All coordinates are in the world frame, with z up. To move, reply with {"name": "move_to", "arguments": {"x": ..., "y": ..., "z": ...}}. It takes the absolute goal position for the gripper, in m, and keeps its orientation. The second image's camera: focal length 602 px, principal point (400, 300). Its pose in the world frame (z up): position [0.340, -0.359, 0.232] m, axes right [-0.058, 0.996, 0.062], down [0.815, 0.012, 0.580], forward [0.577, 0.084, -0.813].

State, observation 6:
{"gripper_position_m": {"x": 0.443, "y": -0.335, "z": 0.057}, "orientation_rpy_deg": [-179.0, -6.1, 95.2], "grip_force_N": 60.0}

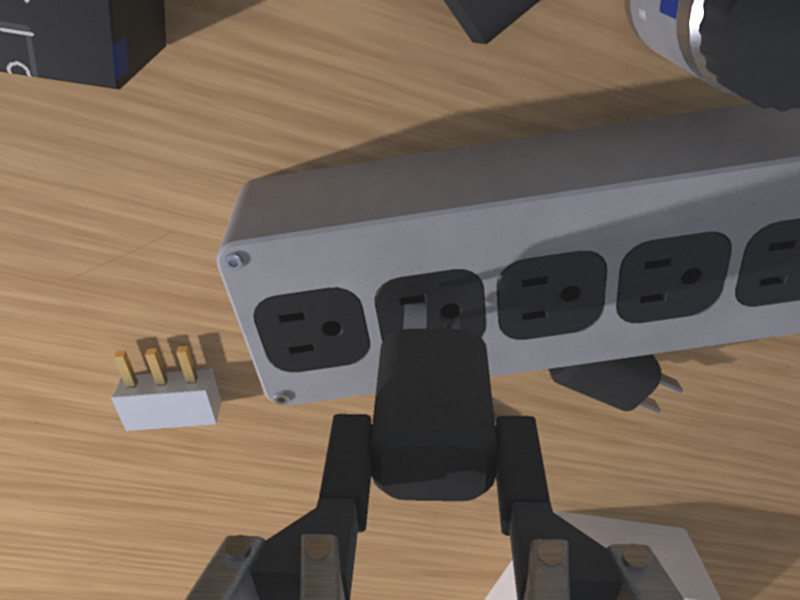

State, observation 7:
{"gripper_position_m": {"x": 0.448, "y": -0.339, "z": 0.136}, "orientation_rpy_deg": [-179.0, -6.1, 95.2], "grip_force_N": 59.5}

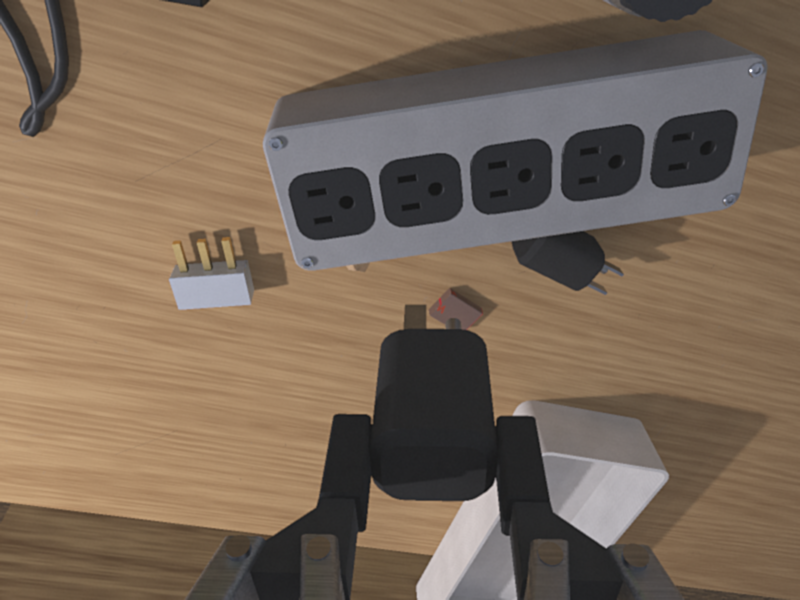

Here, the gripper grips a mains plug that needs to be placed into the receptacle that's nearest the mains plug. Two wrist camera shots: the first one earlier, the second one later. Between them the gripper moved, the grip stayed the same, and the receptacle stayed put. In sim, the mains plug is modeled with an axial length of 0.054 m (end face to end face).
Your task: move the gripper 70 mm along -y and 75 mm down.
{"name": "move_to", "arguments": {"x": 0.448, "y": -0.409, "z": 0.061}}

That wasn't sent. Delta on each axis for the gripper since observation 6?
{"x": 0.005, "y": -0.004, "z": 0.079}
